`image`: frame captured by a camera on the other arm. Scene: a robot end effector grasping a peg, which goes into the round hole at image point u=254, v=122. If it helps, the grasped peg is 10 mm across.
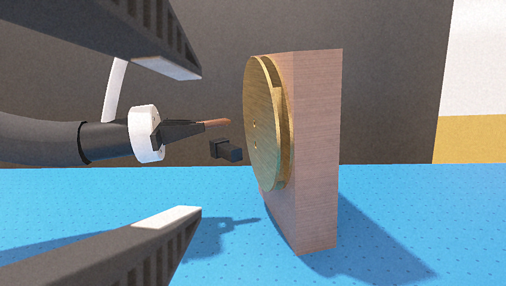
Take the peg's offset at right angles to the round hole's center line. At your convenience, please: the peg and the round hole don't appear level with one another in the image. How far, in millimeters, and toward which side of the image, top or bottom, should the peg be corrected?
Toward the bottom, 5.3 mm

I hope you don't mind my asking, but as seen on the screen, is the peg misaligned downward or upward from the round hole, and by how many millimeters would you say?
Upward, 5.3 mm
